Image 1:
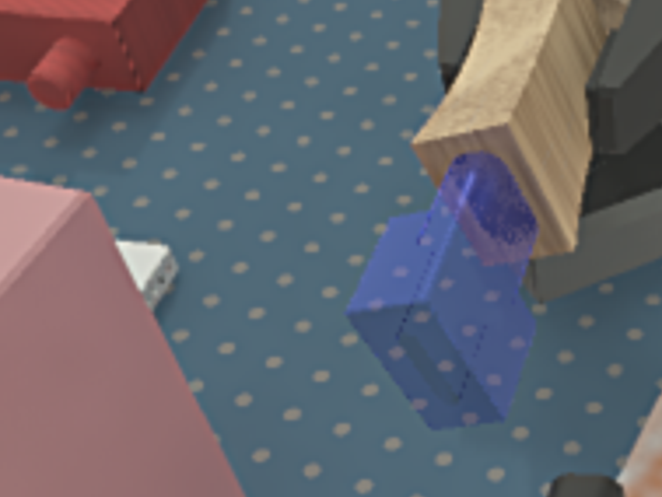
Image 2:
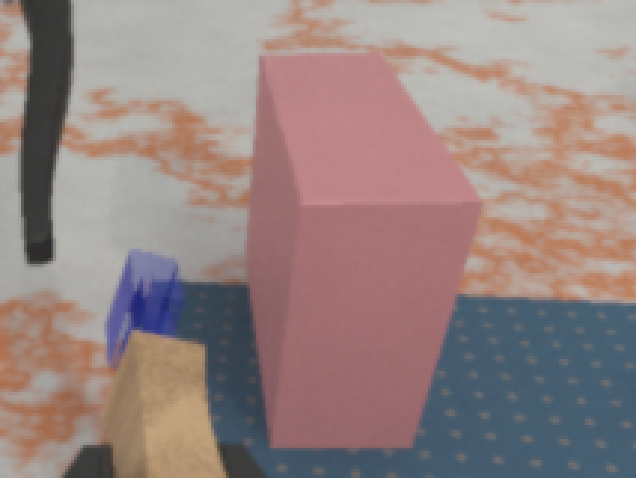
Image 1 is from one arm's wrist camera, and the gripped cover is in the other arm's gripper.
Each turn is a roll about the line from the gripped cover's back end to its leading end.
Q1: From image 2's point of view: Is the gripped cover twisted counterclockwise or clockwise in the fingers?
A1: clockwise

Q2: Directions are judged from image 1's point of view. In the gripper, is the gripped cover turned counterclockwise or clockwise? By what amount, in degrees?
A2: 19 degrees counterclockwise
